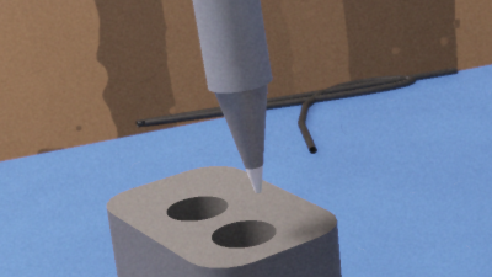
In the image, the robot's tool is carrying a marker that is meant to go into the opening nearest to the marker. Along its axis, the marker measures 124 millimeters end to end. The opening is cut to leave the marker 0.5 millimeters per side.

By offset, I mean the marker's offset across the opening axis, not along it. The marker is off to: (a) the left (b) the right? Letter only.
b

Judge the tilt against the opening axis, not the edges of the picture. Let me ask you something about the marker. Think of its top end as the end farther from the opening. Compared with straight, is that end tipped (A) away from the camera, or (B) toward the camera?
A

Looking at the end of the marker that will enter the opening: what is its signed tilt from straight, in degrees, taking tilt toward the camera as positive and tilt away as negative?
3°

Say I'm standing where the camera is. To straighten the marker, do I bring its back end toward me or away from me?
Toward

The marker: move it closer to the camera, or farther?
Farther

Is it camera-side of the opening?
Yes.

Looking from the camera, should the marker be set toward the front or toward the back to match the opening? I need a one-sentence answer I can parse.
It should be set toward the back.

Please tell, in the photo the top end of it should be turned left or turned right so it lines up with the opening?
right
